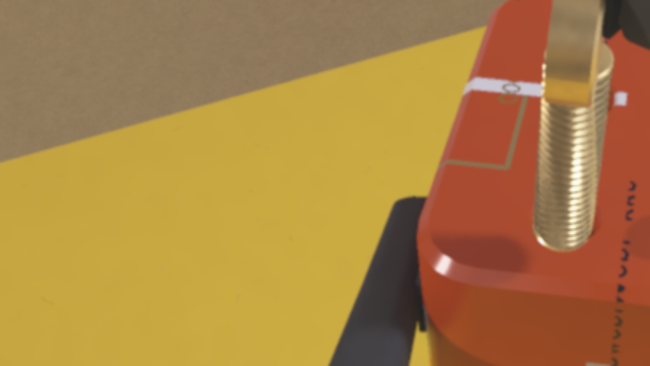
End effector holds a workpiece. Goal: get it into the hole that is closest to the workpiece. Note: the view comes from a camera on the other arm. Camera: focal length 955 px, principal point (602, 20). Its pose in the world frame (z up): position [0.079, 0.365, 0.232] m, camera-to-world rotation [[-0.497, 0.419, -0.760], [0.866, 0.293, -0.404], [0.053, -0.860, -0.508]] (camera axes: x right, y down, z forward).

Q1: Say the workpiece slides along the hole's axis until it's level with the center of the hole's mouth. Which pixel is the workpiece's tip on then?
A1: (561, 261)
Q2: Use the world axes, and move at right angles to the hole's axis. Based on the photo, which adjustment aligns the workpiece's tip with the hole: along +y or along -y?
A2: -y
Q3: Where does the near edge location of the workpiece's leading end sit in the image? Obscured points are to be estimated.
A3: (561, 252)
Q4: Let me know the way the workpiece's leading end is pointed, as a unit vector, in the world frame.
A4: [-0.14, -0.12, -0.98]
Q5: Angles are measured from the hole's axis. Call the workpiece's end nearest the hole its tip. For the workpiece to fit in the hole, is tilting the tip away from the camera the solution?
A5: No
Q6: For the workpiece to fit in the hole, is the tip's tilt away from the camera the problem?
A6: Yes
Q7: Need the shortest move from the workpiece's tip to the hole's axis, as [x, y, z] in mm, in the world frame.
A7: [-5.3, -2.8, 0.5]
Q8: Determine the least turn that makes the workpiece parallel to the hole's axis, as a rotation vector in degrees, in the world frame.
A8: [5, -4, 0]
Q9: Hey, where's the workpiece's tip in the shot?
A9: (562, 228)
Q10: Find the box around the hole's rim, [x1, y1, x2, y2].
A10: [532, 193, 598, 242]
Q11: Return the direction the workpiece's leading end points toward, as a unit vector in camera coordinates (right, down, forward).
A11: [-0.09, 0.75, 0.66]
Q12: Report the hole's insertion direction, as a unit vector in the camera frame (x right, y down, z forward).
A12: [-0.05, 0.81, 0.58]
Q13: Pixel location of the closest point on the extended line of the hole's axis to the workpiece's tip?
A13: (566, 184)
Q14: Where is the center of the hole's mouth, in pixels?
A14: (565, 217)
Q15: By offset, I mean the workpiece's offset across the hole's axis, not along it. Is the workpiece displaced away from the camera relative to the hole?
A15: No
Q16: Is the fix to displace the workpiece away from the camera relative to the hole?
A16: Yes
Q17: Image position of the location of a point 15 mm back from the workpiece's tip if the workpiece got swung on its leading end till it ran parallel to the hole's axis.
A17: (566, 115)
